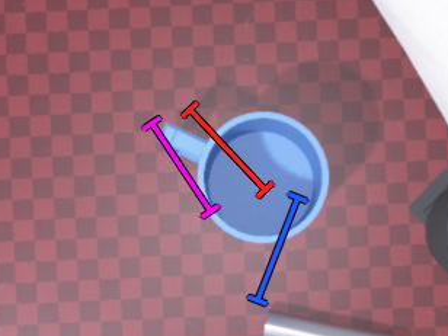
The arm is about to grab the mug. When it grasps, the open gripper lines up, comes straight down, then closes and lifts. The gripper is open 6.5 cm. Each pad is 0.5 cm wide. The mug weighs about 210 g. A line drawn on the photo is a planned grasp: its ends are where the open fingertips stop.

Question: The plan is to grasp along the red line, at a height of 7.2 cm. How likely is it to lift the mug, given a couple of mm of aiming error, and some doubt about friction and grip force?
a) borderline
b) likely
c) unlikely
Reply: b
